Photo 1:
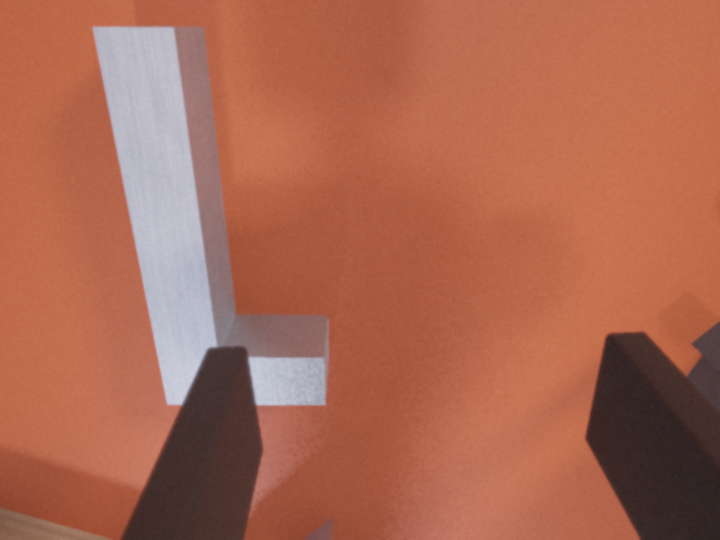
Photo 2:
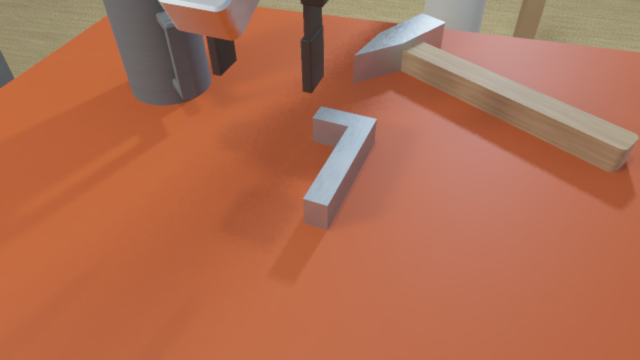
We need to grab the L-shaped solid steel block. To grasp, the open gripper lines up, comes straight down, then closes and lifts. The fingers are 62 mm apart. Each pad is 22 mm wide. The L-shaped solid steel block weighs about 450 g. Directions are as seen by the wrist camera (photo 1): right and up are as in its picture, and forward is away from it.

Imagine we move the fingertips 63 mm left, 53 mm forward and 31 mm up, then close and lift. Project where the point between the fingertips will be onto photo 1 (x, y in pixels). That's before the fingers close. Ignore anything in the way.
[182, 241]

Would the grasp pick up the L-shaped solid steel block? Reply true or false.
true

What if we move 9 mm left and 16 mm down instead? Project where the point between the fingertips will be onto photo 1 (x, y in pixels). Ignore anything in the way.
[372, 482]

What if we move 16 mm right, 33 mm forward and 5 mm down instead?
[471, 381]

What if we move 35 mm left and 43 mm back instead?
[122, 501]

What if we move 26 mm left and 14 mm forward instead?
[294, 378]
